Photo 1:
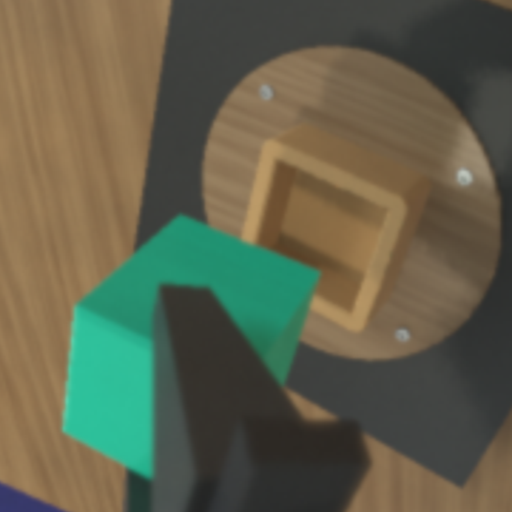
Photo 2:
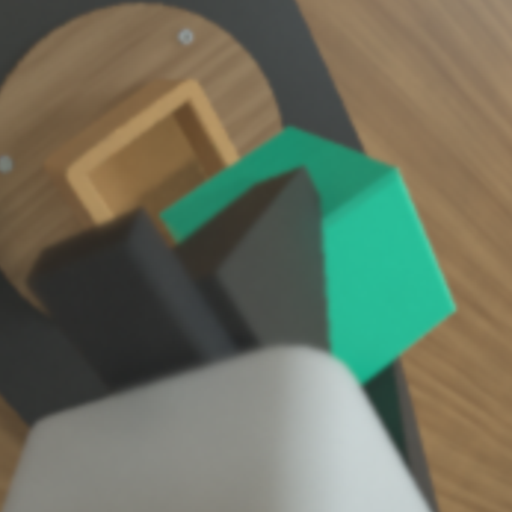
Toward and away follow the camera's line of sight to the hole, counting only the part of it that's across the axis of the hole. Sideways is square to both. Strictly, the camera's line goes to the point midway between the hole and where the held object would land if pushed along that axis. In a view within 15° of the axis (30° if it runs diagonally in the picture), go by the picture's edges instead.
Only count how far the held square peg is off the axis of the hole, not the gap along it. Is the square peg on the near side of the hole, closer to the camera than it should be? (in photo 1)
Yes
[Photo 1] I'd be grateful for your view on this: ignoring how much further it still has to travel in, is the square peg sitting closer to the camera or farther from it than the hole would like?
closer
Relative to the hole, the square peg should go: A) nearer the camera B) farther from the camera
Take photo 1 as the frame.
B
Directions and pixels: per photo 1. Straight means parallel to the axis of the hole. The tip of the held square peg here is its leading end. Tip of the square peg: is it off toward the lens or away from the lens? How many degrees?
Away from the lens, 4°
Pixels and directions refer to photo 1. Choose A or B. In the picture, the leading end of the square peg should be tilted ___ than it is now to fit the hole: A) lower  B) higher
A
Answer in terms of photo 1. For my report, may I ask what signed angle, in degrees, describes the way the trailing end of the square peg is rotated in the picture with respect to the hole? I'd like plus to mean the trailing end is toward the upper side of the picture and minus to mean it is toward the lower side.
-8°
